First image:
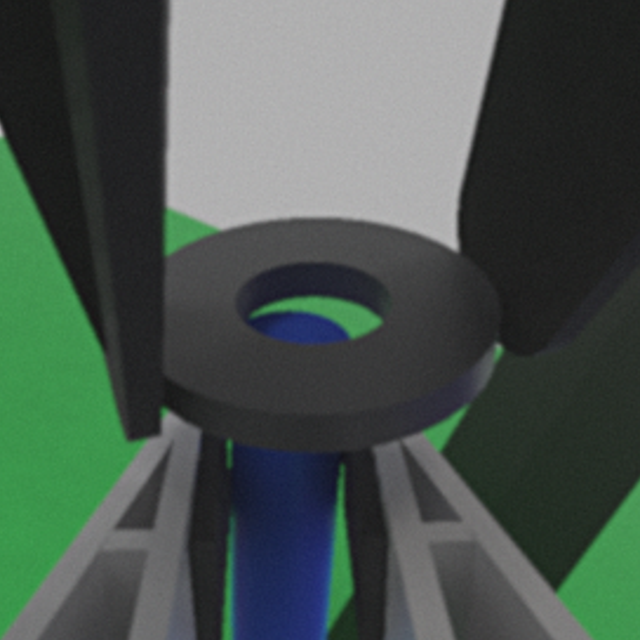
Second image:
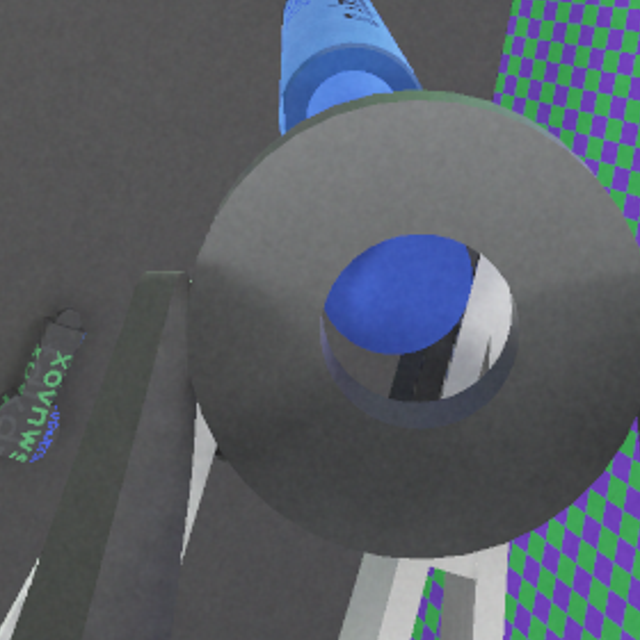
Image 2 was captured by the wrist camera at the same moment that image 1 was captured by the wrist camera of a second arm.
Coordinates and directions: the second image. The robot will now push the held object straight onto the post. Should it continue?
Not yet. Swing the held object's tail end 3° to the right, pivoting on its leading end. Move the held object 1.0 mm to the left and 2.4 mm toward the viewer. Then push it straight on.
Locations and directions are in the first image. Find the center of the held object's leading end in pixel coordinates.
[313, 337]
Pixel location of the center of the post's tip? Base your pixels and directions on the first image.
[291, 341]
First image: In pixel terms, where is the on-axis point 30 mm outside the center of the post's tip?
[304, 37]
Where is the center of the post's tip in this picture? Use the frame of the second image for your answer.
[395, 278]
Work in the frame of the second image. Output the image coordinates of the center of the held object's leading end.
[416, 309]
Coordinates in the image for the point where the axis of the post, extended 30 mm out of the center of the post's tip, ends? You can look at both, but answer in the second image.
[444, 467]
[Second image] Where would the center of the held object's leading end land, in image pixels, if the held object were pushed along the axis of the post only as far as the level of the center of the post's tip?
[414, 303]
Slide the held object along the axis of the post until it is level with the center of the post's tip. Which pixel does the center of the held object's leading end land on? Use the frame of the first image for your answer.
[312, 349]
